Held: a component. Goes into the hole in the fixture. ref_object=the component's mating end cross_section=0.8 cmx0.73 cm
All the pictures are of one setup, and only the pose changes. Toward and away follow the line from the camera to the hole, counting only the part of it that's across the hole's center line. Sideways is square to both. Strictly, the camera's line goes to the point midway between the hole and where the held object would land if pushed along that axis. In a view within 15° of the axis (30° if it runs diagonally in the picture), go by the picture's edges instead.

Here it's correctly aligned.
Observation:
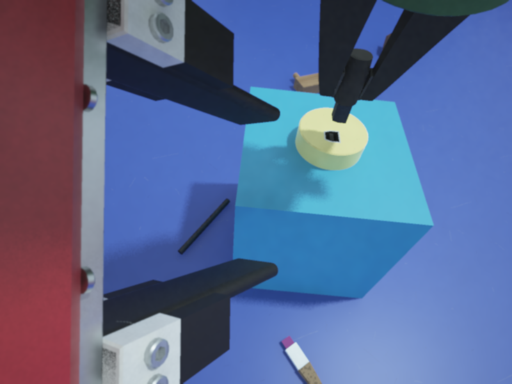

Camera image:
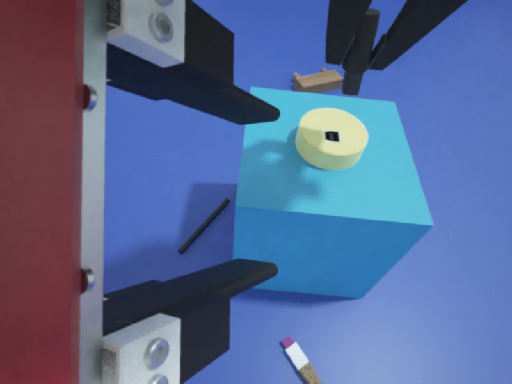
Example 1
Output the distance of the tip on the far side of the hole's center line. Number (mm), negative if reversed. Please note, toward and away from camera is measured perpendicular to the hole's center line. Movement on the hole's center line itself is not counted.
1.9

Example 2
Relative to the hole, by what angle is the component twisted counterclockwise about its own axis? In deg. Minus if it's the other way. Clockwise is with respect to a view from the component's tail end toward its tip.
1.3
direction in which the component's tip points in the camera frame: [0.00, 0.72, 0.70]
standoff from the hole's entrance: 29.1 mm

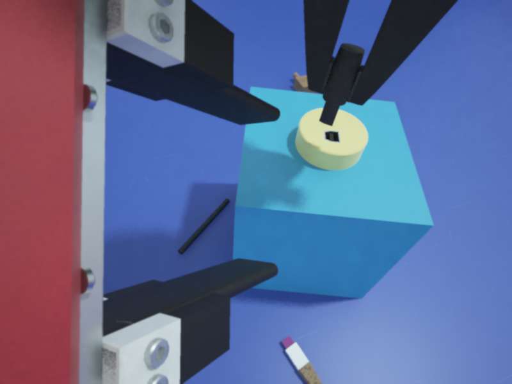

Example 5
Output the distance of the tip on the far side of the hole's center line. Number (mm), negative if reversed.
-11.0

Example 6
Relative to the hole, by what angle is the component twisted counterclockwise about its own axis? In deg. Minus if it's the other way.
-16.1
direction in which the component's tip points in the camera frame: [-0.16, 0.70, 0.70]
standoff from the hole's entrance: 17.9 mm

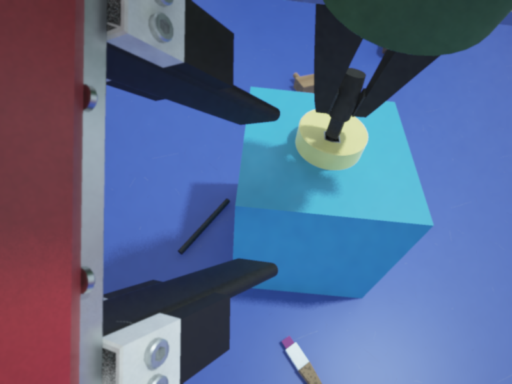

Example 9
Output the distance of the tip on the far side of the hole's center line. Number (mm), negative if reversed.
0.1

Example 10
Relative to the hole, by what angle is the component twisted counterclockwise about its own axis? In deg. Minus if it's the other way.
-24.8
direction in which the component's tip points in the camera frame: [-0.13, 0.69, 0.71]
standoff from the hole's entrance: 1.3 mm

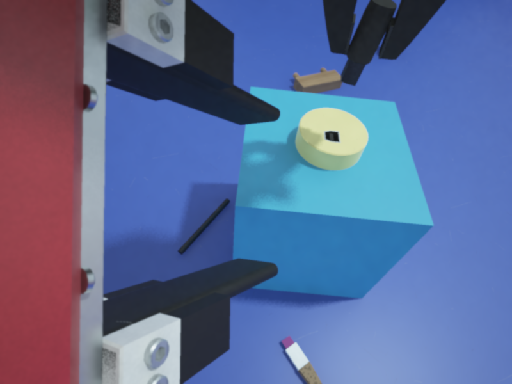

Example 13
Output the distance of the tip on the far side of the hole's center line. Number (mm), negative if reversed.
2.9

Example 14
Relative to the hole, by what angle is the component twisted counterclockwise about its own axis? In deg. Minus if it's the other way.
-4.7
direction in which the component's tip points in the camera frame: [-0.18, 0.59, 0.79]
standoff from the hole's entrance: 34.5 mm

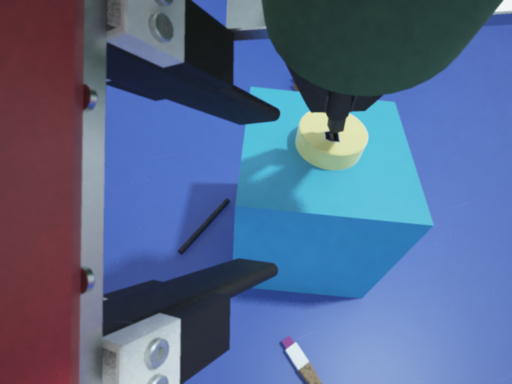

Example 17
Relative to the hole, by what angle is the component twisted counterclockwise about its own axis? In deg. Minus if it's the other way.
15.6
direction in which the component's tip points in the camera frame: [0.11, 0.46, 0.88]
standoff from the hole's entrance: 6.5 mm

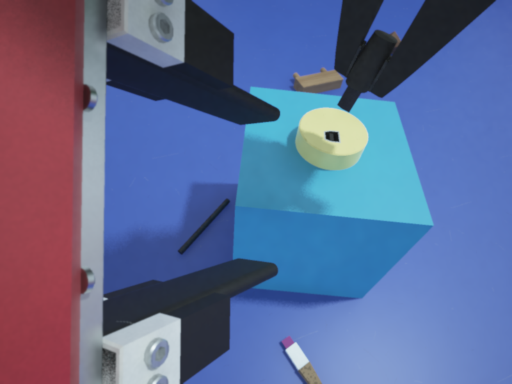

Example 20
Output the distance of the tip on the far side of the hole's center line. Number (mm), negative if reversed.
-2.3

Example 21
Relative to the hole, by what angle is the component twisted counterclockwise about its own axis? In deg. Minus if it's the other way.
-21.9
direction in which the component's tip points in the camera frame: [-0.29, 0.63, 0.73]
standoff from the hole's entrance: 23.2 mm

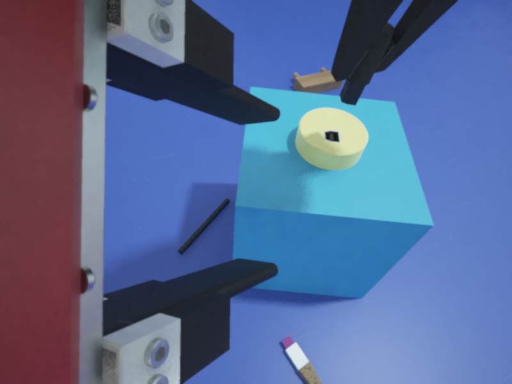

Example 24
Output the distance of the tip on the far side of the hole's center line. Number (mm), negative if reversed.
-4.2

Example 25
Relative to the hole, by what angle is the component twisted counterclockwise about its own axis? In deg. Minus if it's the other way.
3.2
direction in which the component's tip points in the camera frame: [-0.16, 0.59, 0.79]
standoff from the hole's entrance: 28.5 mm
